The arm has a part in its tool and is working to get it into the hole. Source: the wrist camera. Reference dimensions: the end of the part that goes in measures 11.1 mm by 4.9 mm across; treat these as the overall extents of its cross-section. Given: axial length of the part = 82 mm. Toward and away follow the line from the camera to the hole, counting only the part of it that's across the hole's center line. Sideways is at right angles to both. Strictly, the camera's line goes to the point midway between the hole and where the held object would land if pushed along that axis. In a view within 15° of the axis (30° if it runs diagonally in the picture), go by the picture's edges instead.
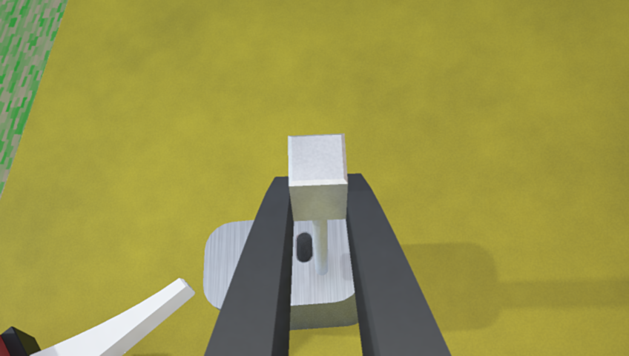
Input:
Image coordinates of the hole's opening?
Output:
(304, 246)
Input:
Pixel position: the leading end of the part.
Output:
(321, 261)
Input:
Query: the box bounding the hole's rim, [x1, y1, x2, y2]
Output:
[296, 232, 312, 261]
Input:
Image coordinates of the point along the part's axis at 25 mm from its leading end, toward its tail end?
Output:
(320, 237)
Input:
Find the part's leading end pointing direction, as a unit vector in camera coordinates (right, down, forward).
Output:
[0.02, 0.46, 0.89]
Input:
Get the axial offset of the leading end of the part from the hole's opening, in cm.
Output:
0.66
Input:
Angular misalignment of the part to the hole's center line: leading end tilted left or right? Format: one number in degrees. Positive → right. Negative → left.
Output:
-8
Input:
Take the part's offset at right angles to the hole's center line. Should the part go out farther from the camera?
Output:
Yes
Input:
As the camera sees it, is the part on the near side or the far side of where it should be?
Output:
the near side
